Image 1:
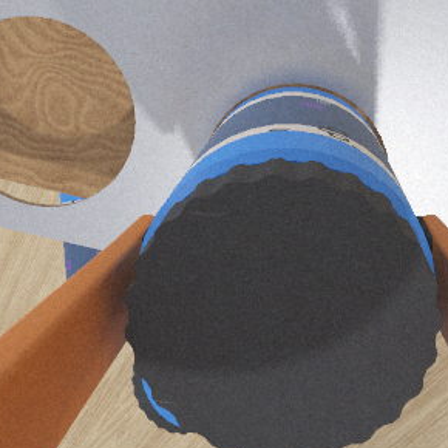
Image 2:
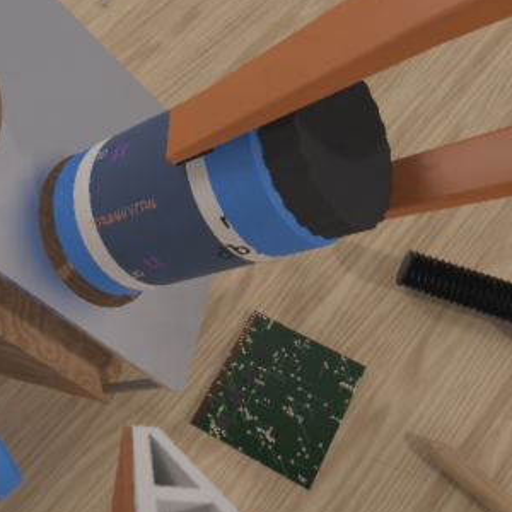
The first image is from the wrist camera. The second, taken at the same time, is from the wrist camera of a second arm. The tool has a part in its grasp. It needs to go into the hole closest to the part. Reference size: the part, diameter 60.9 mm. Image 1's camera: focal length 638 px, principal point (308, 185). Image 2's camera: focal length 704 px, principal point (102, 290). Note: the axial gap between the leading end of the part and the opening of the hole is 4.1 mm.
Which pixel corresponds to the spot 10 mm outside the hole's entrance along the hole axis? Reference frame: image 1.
(295, 185)
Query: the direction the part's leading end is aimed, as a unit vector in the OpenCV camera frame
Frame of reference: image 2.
[-0.67, 0.17, 0.72]
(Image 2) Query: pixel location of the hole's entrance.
(102, 229)
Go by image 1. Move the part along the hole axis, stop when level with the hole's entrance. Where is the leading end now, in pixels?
(295, 172)
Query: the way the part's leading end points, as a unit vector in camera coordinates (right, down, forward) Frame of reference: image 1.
[0.00, -0.28, 0.96]
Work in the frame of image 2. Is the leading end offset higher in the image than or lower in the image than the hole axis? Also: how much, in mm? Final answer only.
Higher, 1.7 mm
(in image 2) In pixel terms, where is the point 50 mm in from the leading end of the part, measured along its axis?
(203, 188)
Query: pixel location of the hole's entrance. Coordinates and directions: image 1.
(296, 177)
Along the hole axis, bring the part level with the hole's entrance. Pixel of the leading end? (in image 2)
(102, 225)
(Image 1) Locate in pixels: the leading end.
(295, 175)
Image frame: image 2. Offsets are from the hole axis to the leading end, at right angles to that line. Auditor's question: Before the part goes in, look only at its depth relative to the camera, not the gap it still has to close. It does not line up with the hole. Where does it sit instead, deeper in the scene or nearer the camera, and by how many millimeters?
Deeper in the scene, 0.9 mm
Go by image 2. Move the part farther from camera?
No
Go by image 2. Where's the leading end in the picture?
(108, 222)
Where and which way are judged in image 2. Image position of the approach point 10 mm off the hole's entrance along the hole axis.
(118, 223)
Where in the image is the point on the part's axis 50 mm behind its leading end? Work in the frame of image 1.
(291, 224)
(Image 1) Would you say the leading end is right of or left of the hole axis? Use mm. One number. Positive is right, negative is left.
-0.4
